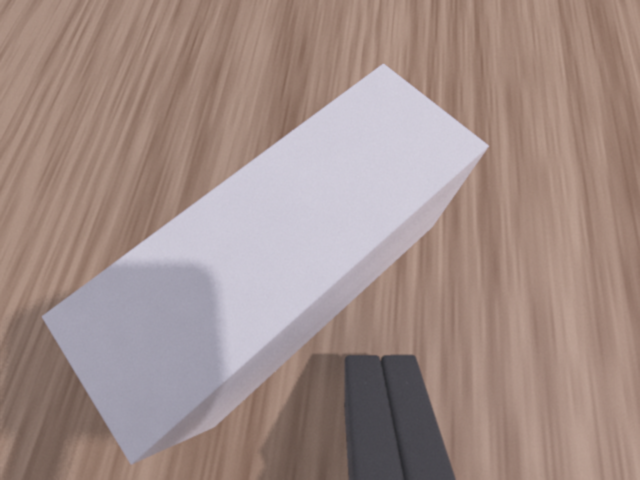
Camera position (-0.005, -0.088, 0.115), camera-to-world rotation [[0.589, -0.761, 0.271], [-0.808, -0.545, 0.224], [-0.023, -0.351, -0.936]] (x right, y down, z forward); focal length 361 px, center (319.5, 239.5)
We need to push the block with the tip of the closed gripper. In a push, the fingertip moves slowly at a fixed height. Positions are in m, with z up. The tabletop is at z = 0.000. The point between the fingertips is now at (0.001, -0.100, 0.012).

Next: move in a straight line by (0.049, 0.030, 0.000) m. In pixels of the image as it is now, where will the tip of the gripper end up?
(382, 190)

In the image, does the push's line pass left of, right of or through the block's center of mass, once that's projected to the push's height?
Right of it

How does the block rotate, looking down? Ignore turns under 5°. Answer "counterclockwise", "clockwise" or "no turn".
counterclockwise
